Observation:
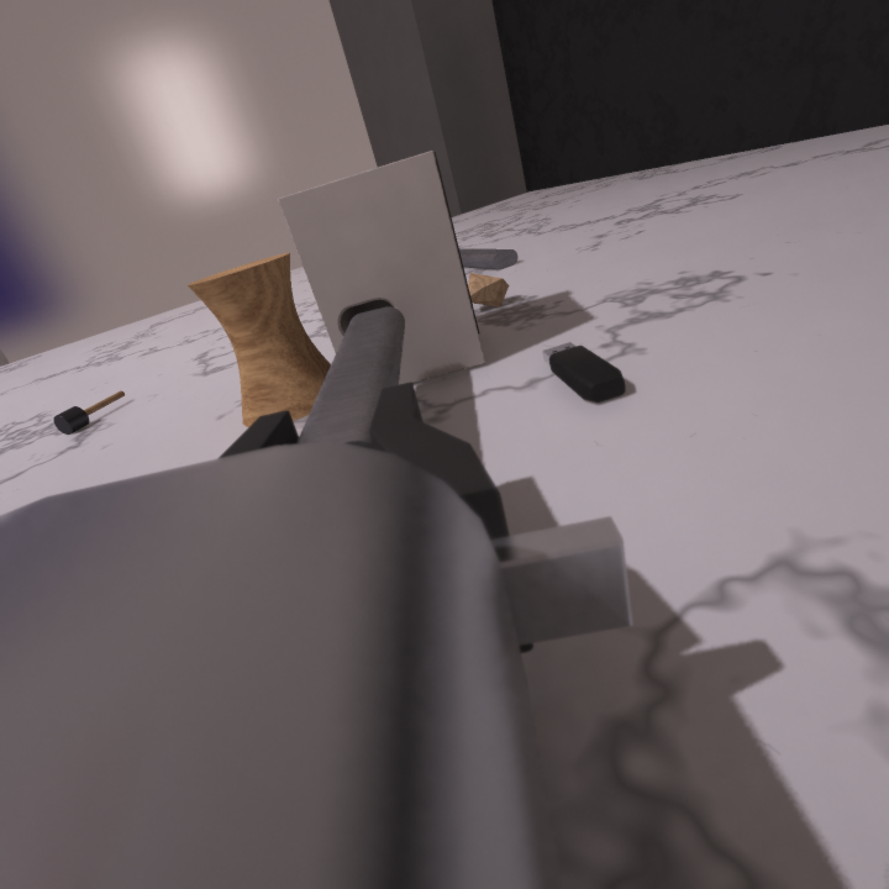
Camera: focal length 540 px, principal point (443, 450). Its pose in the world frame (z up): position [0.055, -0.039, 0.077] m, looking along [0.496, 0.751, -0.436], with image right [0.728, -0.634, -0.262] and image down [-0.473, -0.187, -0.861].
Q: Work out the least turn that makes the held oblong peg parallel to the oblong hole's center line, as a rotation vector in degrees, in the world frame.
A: [-2, 1, 0]
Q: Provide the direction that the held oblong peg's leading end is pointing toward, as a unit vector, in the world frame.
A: [0.64, 0.77, 0.04]
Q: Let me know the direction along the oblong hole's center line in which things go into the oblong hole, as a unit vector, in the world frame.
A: [0.64, 0.77, 0.00]
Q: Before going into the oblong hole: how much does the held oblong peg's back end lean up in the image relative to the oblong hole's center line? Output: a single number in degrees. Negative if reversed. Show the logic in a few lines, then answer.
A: Leading end at (377, 325)
50 mm back along its center line: (365, 367)
If it were straight, that would be at (362, 362)
The difference has a component of 5.3 px down in the image
At about 2.98 px/mm, that's 5.3 / 2.98 = 1.8 mm
Its back end leans asin(1.8 / 50) = 2° that way, so its leading end points up in the image
Final answer: -2
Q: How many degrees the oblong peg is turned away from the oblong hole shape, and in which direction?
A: 2° clockwise
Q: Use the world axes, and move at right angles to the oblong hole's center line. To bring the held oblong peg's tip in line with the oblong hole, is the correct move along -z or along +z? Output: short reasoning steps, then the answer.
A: Move right ≈ -4.6 mm, along [0.74, -0.62, -0.26]
Move down in the image ≈ 0.2 mm, along [-0.20, 0.17, -0.96]
z: -4.6 × -0.26 + 0.2 × -0.96 = 1.0 mm
Final answer: +z
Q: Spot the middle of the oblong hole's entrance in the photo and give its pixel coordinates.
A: (368, 320)
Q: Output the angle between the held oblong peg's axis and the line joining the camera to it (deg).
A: 16
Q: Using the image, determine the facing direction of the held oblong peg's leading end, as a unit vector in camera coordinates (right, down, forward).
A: [-0.03, -0.48, 0.88]
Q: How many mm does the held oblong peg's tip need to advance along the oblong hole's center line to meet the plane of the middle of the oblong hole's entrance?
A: Can't tell exactly from nearly end-on: about 0 to 24 mm. A look from the side would help.
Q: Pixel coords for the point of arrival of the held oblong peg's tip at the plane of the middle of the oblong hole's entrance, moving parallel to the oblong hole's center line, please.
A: (379, 320)
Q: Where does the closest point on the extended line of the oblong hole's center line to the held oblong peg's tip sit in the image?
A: (365, 326)
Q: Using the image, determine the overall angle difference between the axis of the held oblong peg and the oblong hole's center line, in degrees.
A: 2
